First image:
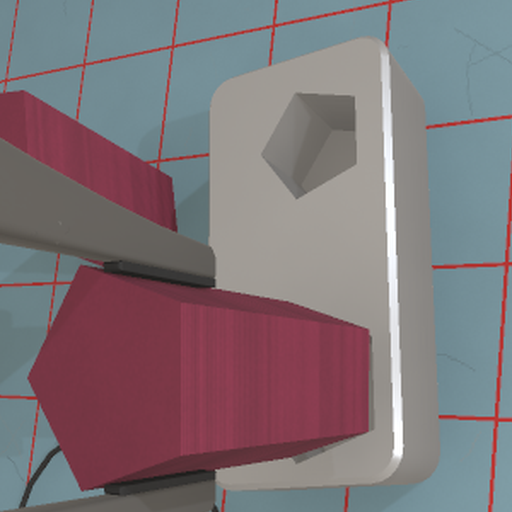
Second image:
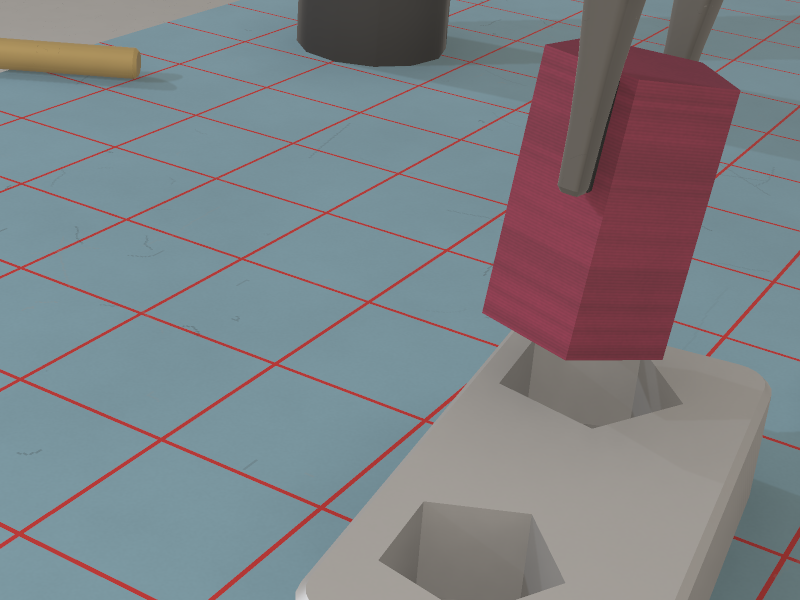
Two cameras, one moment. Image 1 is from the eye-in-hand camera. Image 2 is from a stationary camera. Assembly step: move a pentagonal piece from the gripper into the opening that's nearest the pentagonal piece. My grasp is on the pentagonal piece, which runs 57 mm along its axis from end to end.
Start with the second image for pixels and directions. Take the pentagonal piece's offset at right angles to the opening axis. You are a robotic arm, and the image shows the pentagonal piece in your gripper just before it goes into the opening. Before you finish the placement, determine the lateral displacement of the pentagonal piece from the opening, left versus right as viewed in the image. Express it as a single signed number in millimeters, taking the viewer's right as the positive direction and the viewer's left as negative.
-5 mm
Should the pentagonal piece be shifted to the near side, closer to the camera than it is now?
Yes
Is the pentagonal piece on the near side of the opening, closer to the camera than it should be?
No
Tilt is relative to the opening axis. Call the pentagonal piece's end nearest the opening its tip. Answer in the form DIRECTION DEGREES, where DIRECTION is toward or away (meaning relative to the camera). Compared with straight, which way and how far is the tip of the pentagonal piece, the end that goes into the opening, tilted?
toward 7
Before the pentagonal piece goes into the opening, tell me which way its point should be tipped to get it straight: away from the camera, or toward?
Away
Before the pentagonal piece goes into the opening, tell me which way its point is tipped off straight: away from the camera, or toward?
Toward
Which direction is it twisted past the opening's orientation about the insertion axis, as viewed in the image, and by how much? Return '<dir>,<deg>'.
clockwise,7
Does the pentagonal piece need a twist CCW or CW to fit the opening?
It needs a 7° twist CCW.
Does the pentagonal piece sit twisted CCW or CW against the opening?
It sits twisted 7° CW.
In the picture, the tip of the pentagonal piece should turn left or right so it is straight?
right
